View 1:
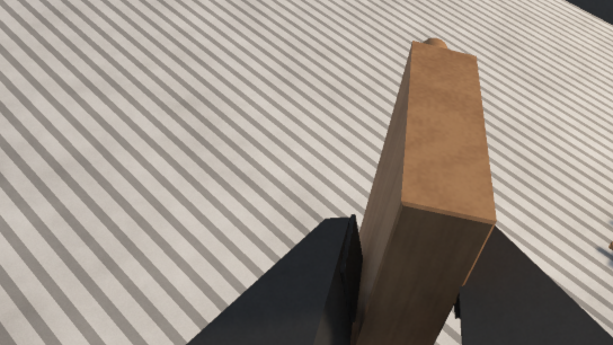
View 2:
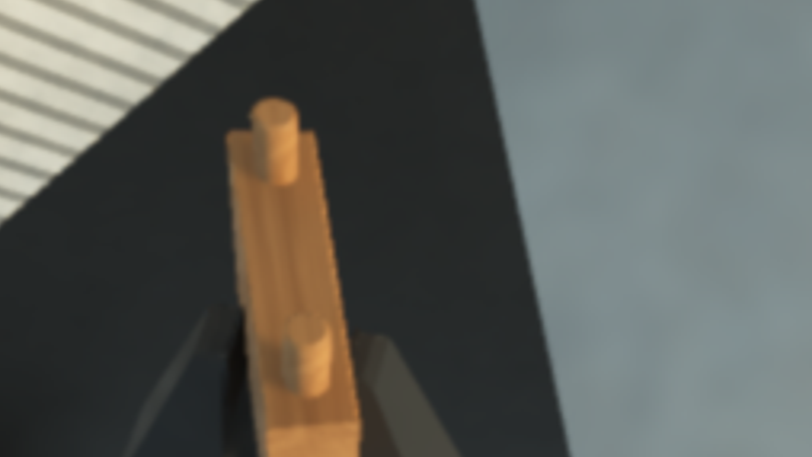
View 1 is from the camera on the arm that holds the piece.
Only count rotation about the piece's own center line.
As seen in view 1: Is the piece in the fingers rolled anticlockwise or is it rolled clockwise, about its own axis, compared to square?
clockwise
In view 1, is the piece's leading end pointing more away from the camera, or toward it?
away
